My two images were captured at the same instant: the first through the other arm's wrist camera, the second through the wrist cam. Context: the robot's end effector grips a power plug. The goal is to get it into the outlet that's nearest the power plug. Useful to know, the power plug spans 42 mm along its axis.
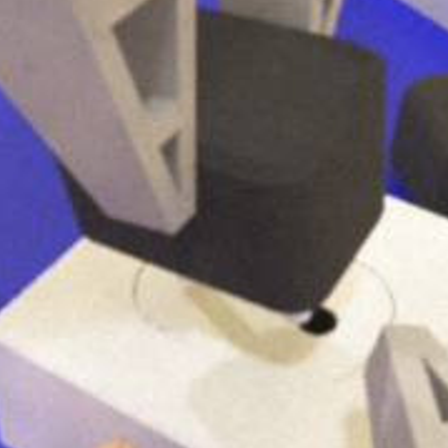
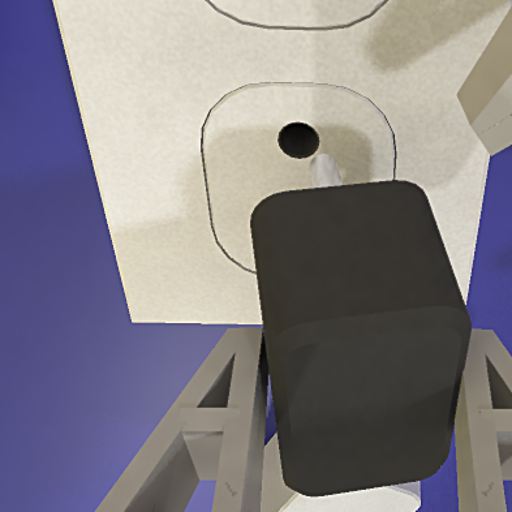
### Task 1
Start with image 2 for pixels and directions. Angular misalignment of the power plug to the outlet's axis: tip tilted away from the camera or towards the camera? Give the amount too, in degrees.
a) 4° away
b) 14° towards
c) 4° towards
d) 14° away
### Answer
c

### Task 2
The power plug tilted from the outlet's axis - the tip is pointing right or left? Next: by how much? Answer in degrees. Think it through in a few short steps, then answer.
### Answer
Tip at (324, 210)
30 mm back along its center line: (355, 350)
If it were straight, that would be at (317, 339)
The difference has a component of 39.6 px right
At about 7.2 px/mm, that's 39.6 / 7.2 = 5.5 mm
Its back end leans asin(5.5 / 30) = 11° that way, so its tip points left
Answer: Left, 11°

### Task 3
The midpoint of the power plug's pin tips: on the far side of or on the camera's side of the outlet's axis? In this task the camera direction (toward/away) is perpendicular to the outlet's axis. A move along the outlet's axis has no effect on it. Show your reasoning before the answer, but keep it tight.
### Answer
Image 2: tip at (324, 210), outlet at (300, 191)
Image 1: tip at (240, 292), outlet at (262, 294)
Let g be the gap along the axis, d the offset away from image 2's camera, and s the offset to the right in image 2
s ≈ 4.1 mm
In image 2 it looks 2.6 mm out along the axis: 0.57 g + 0.82 d - 0.02 s = 2.6
In image 1 it looks -3.3 mm across the axis (right is positive): -0.86 d - 0.52 s = -3.3
Solving: g = 2.8 mm, d = 1.4 mm
Answer: Far side

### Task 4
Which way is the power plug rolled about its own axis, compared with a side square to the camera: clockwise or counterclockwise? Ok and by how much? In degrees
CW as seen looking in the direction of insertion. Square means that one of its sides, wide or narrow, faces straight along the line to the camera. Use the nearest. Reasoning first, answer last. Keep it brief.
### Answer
Across its tip, its midline runs from (311, 211) to (336, 209)
Square to the camera, that would run from (311, 213) to (336, 207)
So it's rolled about 8° clockwise
Answer: Clockwise, 8°

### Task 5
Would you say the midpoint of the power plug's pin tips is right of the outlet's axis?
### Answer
Yes

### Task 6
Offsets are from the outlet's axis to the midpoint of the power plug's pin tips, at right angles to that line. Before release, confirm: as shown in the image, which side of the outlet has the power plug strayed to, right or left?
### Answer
Right
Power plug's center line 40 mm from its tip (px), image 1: (203, 84)
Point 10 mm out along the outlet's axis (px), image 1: (267, 246)
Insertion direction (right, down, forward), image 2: [-0.02, -0.71, 0.71]
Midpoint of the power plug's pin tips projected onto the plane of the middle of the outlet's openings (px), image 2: (324, 200)
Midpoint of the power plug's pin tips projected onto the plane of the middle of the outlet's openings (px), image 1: (239, 305)

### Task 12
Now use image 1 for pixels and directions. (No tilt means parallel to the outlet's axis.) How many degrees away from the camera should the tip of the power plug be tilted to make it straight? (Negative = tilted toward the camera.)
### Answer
-7°
